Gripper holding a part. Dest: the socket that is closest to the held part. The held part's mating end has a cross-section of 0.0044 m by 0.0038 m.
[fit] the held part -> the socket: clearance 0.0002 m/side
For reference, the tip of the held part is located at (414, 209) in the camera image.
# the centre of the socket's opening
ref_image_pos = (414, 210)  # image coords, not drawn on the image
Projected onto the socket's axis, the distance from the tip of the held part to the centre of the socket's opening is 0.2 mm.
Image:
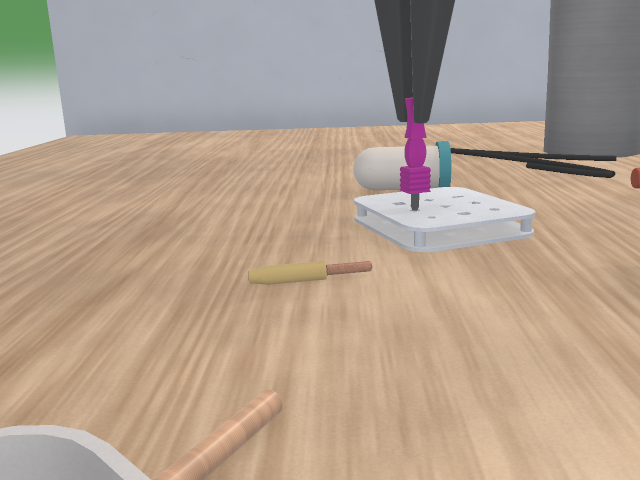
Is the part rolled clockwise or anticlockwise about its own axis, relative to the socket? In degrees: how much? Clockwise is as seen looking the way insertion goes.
Hard to tell from this view: somewhere between 38.0° clockwise and 11.0° anticlockwise. I'd look again from closer, or from another side.
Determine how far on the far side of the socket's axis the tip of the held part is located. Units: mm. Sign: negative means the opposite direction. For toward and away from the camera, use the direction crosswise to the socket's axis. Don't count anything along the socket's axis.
0
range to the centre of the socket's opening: 30.0 cm
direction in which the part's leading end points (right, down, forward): [0.03, 0.96, 0.27]
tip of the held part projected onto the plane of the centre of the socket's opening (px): (414, 210)
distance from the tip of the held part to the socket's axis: 0 mm
